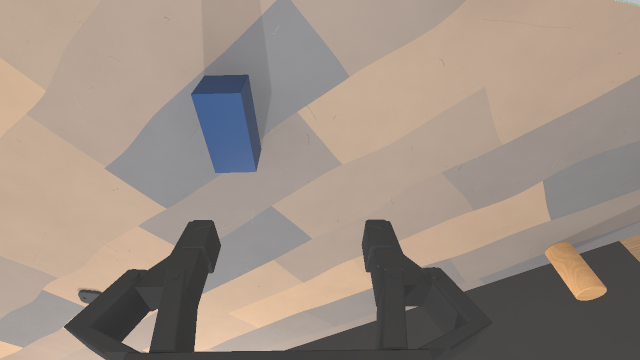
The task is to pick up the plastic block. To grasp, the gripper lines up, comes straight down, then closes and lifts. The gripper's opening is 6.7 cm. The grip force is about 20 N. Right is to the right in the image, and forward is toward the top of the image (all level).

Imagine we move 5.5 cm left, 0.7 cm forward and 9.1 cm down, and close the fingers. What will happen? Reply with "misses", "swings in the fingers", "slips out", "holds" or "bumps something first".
holds

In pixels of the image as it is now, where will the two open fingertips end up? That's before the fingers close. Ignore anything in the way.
(165, 122) and (266, 122)
